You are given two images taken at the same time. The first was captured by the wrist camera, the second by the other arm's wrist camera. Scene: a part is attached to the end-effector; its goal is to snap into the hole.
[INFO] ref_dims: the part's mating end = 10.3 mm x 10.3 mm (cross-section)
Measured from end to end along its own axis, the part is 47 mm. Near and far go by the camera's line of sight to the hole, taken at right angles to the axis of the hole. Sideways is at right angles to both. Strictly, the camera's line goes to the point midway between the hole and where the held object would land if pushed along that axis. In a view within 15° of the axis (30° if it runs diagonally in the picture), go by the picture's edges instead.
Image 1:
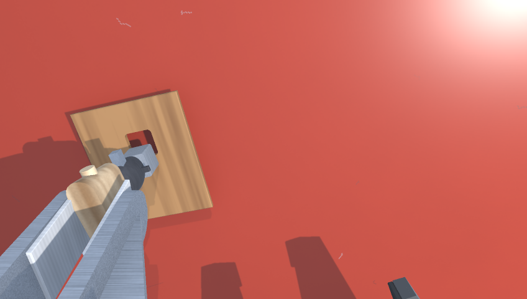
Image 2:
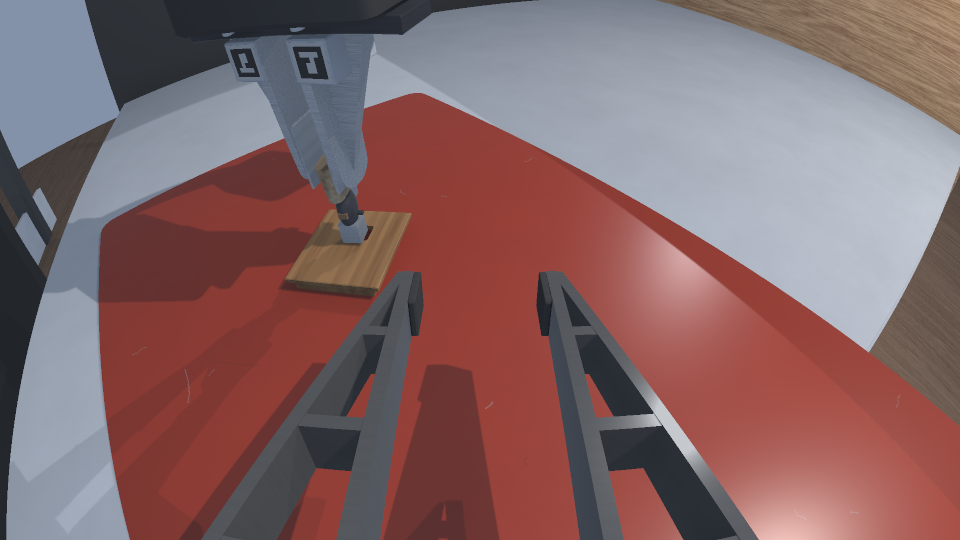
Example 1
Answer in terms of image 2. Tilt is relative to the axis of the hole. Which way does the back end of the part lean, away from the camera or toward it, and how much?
Toward the camera, 2 degrees.
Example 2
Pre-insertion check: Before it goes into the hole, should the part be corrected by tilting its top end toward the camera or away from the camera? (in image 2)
Its top end should be tilted 2° away from the camera.
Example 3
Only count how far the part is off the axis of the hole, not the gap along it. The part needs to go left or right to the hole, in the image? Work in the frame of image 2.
Right
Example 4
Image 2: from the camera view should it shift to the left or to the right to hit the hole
to the right
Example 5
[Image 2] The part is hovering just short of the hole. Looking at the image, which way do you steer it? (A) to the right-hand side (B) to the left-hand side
A
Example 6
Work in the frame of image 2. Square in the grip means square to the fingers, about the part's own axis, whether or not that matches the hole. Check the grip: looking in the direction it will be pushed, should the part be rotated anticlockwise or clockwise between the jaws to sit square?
It should be rotated clockwise between the jaws.
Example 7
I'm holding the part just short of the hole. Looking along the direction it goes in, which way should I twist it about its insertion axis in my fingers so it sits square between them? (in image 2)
Clockwise
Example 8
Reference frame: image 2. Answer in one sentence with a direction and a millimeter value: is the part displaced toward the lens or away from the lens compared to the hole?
It is displaced 4 mm toward the lens.
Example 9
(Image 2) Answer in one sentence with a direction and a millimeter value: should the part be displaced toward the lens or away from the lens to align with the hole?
It should be displaced 4 mm away from the lens.
